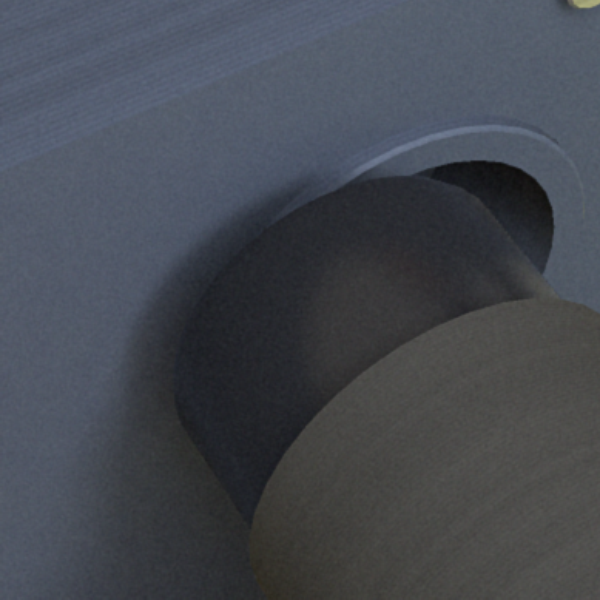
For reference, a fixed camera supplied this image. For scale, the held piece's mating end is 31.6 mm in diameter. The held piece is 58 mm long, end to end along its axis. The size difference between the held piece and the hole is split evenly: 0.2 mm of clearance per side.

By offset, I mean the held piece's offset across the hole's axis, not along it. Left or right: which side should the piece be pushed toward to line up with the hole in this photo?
right

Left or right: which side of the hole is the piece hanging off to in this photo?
left

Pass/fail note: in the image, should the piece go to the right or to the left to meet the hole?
To the right

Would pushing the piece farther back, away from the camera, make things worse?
No
